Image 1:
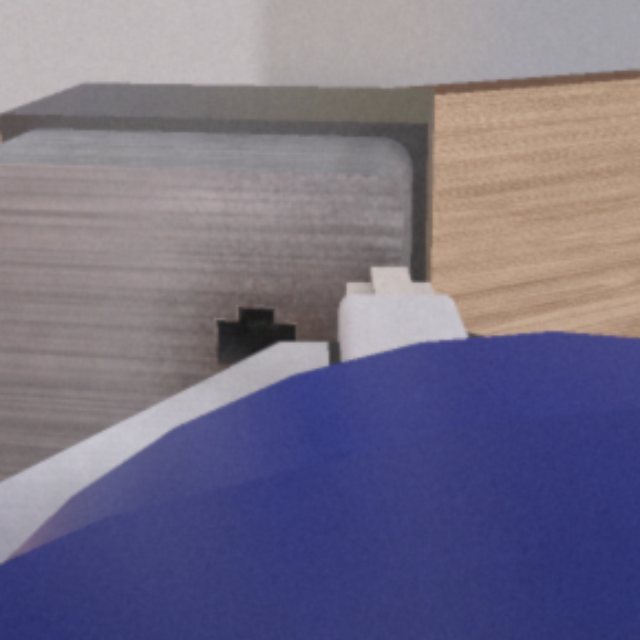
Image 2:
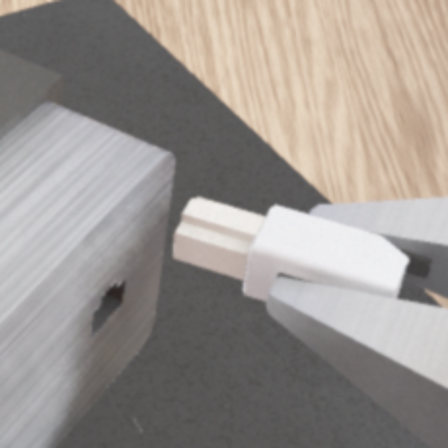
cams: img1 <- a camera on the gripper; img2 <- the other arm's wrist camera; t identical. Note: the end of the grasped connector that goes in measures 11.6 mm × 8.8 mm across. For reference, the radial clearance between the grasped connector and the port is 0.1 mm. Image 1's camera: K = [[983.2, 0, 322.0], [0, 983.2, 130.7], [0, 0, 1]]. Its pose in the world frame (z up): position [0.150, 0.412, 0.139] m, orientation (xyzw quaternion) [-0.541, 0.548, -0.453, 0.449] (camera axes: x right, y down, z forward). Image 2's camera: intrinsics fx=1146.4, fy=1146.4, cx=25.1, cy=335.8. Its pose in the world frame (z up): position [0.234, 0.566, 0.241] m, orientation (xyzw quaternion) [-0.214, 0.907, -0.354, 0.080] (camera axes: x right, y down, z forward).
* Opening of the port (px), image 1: x=256, y=343
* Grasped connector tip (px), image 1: x=388, y=304
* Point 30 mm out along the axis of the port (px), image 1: x=204, y=443
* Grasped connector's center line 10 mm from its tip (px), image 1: x=393, y=329
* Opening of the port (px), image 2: x=108, y=308
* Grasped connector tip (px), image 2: x=184, y=227
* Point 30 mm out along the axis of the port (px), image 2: x=246, y=376
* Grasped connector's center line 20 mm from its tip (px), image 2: x=282, y=257
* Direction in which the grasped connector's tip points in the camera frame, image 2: [-0.89, -0.32, 0.33]
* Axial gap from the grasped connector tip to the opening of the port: 0.0045 m
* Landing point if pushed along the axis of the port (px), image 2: x=164, y=218
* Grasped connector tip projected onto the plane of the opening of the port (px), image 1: x=390, y=293
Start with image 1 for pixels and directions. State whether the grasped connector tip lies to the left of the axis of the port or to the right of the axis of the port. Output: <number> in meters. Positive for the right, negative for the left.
0.0158
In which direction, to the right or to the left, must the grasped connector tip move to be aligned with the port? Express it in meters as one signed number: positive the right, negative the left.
-0.0158
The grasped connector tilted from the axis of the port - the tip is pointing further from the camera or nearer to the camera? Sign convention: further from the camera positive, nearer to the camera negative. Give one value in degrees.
4.6
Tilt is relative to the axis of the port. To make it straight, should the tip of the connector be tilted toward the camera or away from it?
The tip should be tilted 4.6° toward the camera.
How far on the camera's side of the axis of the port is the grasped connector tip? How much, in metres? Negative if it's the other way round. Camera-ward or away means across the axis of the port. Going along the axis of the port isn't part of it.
0.0150
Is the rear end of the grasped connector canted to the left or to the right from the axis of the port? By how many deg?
6.9° right
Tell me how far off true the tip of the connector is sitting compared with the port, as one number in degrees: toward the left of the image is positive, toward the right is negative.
6.9°
